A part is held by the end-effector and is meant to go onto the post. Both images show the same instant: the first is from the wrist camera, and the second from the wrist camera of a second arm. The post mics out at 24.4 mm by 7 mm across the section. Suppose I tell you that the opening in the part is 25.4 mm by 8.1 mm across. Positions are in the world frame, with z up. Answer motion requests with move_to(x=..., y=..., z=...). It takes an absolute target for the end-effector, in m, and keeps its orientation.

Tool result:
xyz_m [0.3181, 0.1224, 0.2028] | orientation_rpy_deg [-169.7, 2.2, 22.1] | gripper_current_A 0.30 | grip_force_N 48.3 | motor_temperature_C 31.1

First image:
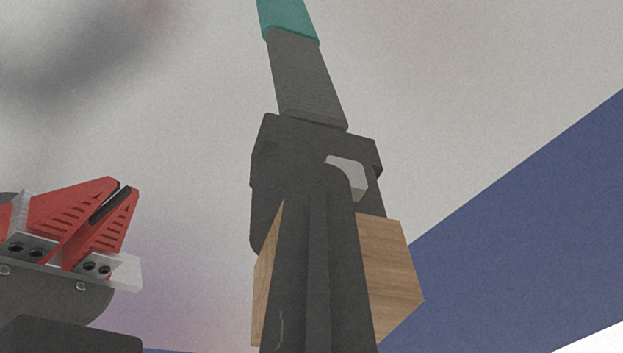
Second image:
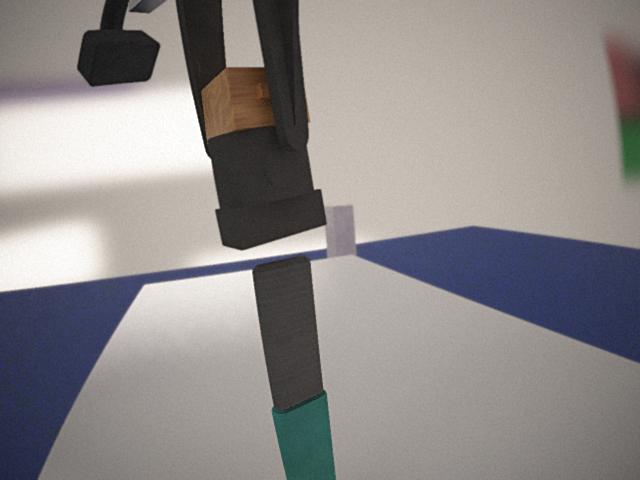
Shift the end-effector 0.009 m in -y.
move_to(x=0.3181, y=0.1134, z=0.2028)
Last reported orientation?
[-169.7, 2.2, 22.1]
